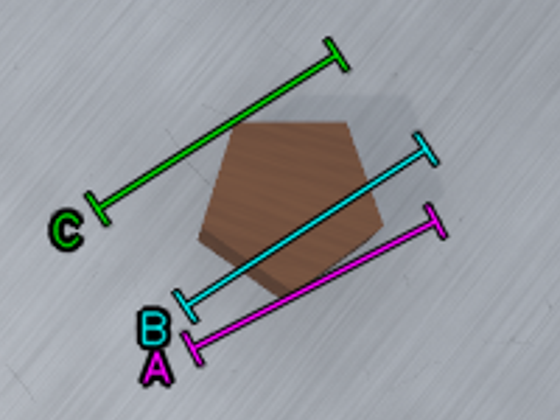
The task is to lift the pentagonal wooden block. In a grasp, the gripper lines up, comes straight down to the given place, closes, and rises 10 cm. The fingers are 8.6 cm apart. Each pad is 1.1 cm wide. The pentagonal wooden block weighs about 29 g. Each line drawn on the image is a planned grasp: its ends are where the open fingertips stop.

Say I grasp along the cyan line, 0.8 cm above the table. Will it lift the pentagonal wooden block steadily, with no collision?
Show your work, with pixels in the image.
Open fingertips: [185, 306] and [426, 149]
Way in: clear.
The fingers overlap it by 1.9 cm from their tips.
Width at the pads: 4.4 cm
Once gripped, the pads press on it about 20° from head-on.
Weight: about 29 g
Center of mass: [287, 205], 0.8 cm horizontally from the middle of where it's gripped
The pads can hold that.
Answer: Yes.
